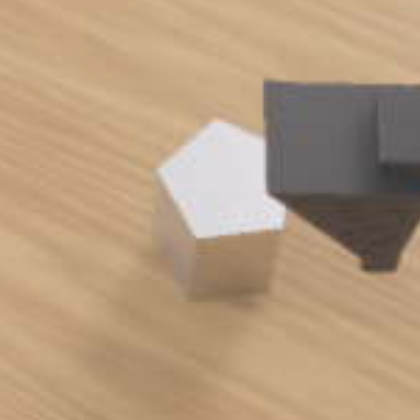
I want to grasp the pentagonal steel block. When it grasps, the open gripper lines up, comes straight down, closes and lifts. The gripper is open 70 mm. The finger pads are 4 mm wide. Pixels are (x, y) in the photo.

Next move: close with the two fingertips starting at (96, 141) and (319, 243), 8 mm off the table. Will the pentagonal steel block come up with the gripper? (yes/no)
yes
